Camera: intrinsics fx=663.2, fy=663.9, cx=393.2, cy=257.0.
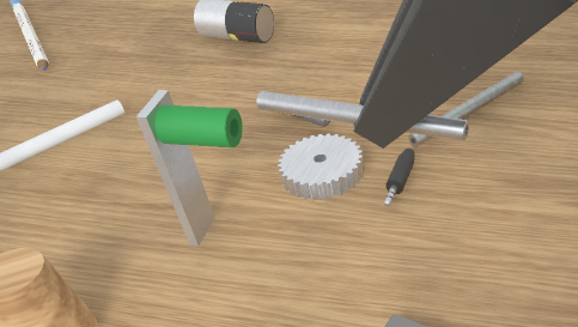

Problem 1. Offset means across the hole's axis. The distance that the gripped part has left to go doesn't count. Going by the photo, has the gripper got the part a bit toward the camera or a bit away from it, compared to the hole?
A bit toward the camera, 2.3 mm.
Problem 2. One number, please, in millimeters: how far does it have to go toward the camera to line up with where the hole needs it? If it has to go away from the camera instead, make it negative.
-2.3 mm
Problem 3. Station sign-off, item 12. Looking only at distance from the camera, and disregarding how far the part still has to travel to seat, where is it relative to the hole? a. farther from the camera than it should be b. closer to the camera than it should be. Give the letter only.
b
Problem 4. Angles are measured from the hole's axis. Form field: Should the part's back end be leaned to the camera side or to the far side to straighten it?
The back end should be leaned 8° to the far side.
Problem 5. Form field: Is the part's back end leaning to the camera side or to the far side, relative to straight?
The back end leans 8° to the camera side.
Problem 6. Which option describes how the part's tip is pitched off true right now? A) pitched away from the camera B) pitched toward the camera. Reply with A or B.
A
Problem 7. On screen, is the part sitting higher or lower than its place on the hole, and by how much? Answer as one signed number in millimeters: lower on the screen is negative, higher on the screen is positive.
+11.8 mm
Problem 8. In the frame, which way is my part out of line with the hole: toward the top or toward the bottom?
top
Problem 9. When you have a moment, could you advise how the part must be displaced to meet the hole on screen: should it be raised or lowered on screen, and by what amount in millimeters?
Lowered, 11.8 mm
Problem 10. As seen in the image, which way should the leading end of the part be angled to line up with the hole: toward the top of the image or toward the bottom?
bottom
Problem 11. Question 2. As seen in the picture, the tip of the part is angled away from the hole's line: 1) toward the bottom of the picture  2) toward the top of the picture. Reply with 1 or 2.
2
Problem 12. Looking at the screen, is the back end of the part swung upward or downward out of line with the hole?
downward
